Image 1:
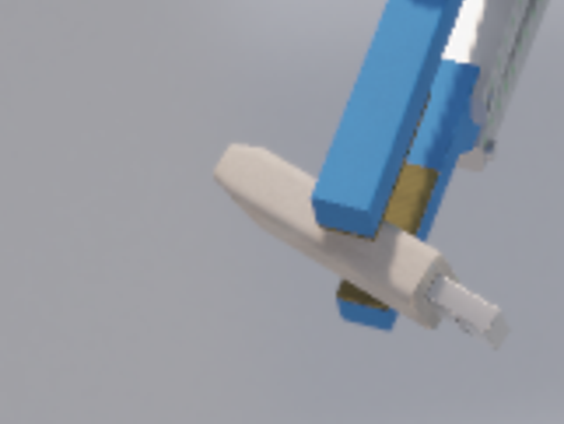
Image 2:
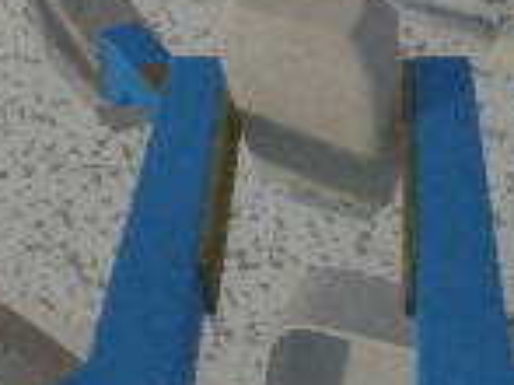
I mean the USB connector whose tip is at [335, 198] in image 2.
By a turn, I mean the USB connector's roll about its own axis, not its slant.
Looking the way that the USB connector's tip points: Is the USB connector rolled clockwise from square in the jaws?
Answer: Yes

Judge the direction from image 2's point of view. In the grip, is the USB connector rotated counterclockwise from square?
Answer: No
